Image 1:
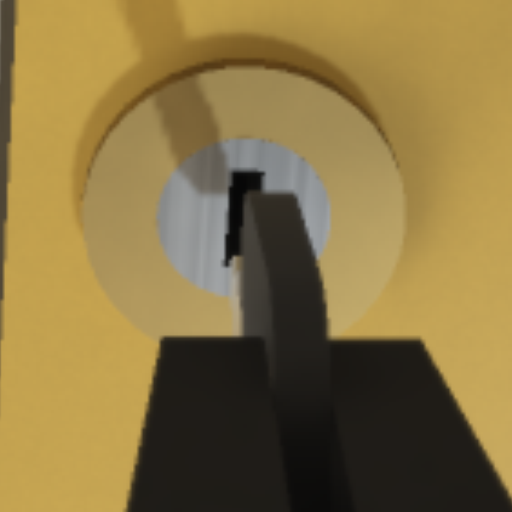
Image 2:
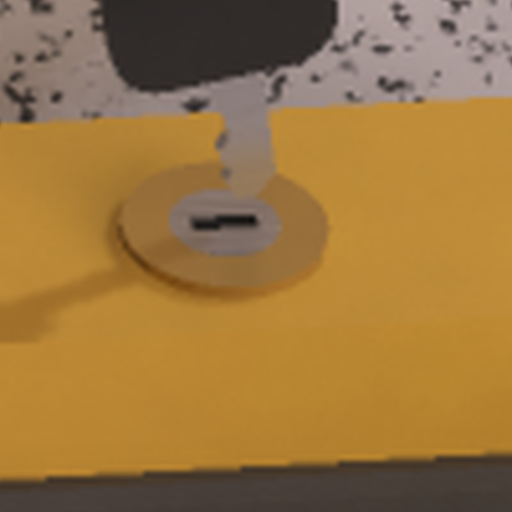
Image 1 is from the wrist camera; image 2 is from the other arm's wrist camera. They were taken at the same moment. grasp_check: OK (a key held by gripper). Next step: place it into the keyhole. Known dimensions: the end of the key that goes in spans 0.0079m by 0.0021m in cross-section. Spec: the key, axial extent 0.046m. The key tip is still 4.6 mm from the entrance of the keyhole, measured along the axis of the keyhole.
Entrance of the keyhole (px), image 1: (243, 218)
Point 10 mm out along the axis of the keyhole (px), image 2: (227, 158)
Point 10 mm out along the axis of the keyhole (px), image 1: (251, 280)
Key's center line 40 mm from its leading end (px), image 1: (291, 503)
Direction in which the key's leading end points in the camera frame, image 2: [0.22, 0.84, 0.49]
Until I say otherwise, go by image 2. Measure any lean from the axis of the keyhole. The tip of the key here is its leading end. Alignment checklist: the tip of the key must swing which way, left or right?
left
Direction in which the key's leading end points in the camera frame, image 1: [-0.01, -0.09, 1.00]
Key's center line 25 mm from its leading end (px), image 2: (221, 28)
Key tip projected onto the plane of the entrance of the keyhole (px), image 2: (244, 221)
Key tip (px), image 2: (245, 192)
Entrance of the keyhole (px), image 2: (224, 222)
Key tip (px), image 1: (244, 275)
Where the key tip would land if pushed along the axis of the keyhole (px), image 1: (241, 247)
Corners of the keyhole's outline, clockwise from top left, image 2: (189, 218), (255, 214), (259, 227), (192, 230)
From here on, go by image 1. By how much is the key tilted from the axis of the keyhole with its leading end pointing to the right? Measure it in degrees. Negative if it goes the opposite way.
-2
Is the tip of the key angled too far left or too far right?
Too far left
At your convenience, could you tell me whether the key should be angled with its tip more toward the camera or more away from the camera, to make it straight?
Toward
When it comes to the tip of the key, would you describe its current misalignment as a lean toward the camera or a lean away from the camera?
Away
